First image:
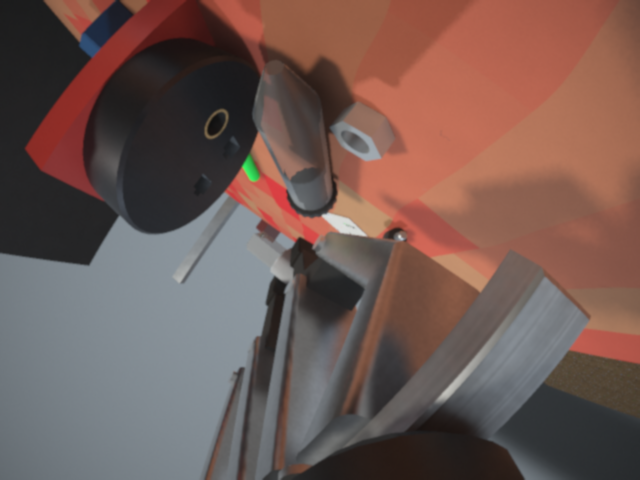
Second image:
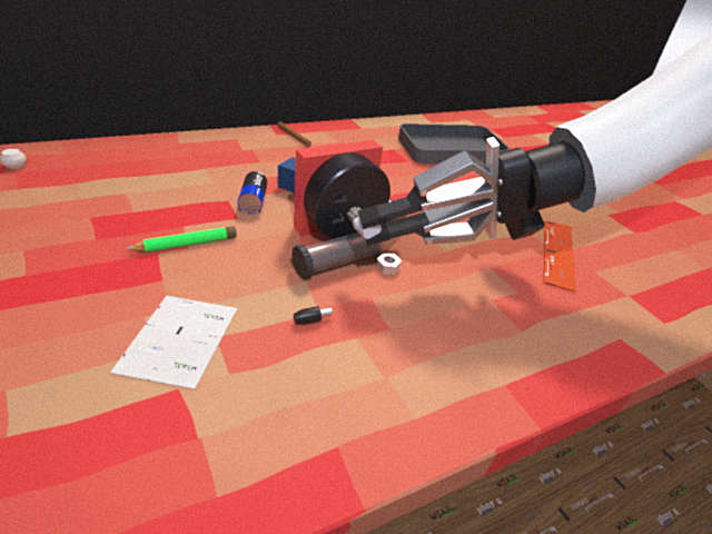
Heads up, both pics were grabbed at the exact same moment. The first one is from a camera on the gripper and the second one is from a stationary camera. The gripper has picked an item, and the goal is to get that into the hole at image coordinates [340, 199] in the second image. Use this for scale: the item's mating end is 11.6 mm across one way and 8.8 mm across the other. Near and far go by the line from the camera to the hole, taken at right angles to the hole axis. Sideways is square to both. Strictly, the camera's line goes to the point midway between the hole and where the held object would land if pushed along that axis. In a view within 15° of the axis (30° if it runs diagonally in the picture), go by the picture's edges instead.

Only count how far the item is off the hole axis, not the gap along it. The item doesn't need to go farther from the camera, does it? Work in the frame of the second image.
Yes, it does.
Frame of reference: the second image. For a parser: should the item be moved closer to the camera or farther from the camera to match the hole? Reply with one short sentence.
It should be moved farther from the camera.
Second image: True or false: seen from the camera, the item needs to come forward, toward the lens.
False
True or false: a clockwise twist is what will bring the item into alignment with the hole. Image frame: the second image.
True
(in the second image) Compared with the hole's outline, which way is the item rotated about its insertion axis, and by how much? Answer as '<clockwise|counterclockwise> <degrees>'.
counterclockwise 19
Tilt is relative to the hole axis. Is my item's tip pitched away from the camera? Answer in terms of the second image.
Yes.
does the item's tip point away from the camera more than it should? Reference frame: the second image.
yes
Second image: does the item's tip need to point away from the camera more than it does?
no
